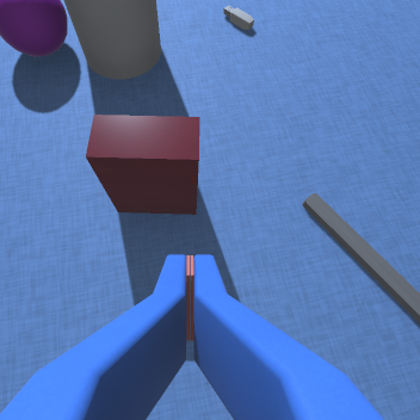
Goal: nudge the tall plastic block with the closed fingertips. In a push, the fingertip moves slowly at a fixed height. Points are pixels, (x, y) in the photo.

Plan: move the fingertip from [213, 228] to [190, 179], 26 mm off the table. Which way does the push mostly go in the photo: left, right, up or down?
up

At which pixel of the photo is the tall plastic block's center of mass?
[152, 172]

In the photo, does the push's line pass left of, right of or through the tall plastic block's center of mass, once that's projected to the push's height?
Right of it

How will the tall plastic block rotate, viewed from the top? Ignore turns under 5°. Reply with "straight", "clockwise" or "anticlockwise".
anticlockwise
